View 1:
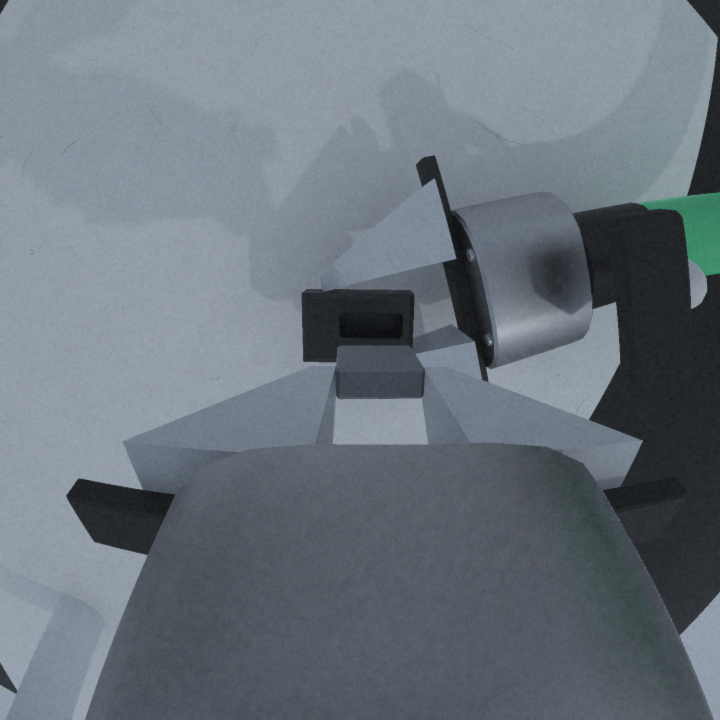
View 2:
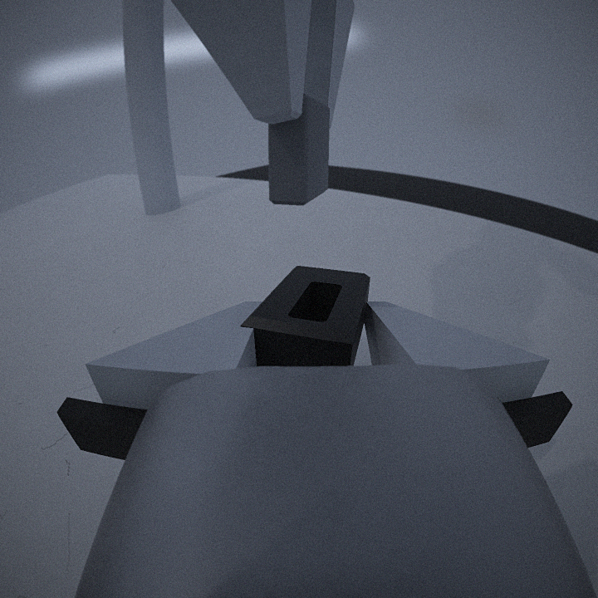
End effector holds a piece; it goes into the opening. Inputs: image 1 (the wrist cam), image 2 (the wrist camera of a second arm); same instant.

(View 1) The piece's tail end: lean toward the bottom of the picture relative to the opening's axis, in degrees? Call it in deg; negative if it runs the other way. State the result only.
-0.3
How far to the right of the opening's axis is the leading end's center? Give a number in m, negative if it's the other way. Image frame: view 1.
0.000
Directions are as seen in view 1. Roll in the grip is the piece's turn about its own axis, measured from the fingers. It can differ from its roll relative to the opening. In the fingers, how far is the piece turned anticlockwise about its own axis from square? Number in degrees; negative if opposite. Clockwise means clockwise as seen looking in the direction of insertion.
0.0
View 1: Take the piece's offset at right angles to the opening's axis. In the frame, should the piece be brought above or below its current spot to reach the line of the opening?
Above
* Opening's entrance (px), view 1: (370, 325)
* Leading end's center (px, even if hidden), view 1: (374, 358)
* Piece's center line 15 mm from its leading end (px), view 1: (377, 372)
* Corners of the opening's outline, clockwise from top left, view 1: (339, 312), (403, 313), (402, 338), (339, 338)
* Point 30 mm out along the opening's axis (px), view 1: (373, 344)
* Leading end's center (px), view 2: (301, 197)
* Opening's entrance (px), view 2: (317, 299)
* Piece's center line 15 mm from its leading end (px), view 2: (302, 138)
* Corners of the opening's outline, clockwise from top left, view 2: (311, 281), (343, 285), (325, 322), (286, 316)
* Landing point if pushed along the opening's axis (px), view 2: (300, 297)
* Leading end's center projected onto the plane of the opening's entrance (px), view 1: (371, 338)
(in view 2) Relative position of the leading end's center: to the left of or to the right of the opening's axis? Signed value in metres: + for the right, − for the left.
-0.005
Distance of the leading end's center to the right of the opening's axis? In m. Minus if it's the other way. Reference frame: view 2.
-0.005
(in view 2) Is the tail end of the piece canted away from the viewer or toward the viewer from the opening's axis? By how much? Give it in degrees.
Toward, 2.5°
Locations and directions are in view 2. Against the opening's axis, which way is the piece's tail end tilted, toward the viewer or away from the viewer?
Toward
